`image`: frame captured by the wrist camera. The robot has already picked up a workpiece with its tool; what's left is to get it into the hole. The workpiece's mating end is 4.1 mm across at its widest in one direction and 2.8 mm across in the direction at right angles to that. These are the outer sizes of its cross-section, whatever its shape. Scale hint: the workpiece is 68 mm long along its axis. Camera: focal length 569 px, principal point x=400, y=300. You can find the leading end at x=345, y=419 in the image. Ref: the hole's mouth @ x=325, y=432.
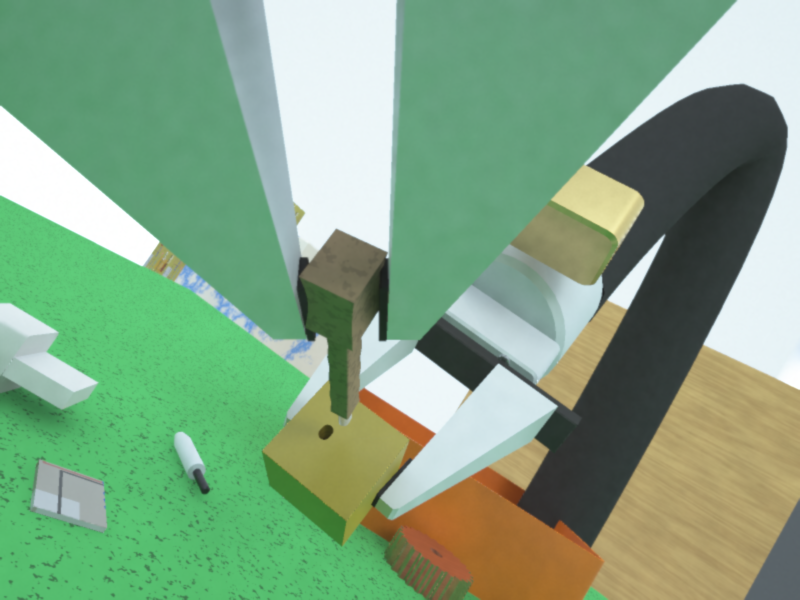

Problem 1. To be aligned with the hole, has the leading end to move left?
Yes
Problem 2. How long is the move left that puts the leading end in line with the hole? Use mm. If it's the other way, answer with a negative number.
4.8
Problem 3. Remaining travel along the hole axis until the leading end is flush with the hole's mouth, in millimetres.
12.1 mm
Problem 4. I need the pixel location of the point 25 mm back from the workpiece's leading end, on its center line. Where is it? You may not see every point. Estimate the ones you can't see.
x=344, y=378
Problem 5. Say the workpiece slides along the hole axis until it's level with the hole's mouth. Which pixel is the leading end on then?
x=343, y=436
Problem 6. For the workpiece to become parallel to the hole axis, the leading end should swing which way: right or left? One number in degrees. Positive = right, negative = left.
-2
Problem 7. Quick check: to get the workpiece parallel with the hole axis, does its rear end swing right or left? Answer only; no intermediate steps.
Right
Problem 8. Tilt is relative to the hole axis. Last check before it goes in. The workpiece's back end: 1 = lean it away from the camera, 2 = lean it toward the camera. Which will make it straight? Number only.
1
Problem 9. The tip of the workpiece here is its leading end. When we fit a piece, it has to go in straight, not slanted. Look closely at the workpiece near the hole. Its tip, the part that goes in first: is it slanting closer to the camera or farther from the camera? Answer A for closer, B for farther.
B
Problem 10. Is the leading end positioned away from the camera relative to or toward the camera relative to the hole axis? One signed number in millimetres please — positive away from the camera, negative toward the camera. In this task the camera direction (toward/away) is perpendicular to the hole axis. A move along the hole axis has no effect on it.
-0.9
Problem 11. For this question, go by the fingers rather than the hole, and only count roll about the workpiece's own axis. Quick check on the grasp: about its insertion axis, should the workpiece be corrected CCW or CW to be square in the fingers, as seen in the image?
CCW
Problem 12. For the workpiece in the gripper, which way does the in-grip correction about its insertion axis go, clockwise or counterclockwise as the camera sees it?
counterclockwise
